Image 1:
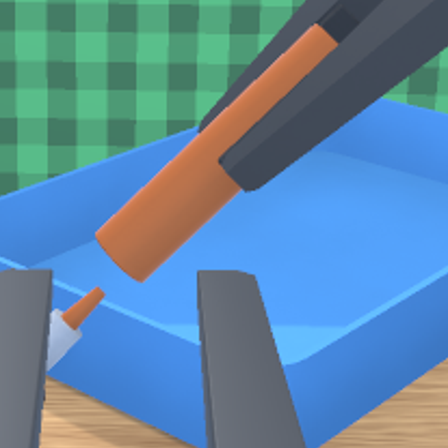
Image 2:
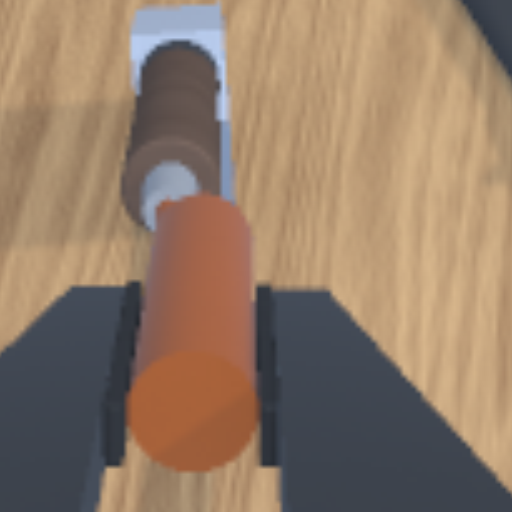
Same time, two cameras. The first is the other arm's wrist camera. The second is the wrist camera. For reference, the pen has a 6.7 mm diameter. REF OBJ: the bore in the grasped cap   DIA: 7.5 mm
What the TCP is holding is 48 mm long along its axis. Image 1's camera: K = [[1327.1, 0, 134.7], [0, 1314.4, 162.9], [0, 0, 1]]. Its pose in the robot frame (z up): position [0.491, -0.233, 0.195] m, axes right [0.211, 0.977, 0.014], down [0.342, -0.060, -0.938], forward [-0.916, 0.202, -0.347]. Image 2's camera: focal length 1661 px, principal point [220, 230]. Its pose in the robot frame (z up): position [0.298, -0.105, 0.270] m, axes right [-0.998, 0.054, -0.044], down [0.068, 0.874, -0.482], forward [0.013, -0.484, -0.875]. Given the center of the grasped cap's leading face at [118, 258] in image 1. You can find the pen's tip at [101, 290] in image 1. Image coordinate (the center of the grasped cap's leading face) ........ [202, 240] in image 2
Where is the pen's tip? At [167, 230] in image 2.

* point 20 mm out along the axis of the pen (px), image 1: [192, 202]
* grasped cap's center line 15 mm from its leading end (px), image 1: [186, 194]
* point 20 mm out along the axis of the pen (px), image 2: [162, 286]
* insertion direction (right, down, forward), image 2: [-0.01, -0.29, 0.96]
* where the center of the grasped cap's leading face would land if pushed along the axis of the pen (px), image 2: [203, 227]
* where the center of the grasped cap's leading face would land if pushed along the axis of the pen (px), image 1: [96, 279]

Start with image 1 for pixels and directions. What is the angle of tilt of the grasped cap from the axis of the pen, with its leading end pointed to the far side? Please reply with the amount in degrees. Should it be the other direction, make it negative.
1

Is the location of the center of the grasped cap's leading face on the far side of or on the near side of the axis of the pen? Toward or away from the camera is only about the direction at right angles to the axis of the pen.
far side

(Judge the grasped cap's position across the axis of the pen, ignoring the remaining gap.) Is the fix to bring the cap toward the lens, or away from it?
Toward the lens, 4 mm.

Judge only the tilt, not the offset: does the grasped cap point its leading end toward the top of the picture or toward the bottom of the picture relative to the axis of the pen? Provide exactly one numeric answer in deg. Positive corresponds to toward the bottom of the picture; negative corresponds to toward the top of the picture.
-1

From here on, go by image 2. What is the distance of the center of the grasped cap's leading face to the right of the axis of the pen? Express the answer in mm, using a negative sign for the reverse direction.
4

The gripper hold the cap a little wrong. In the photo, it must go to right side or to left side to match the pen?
Left side
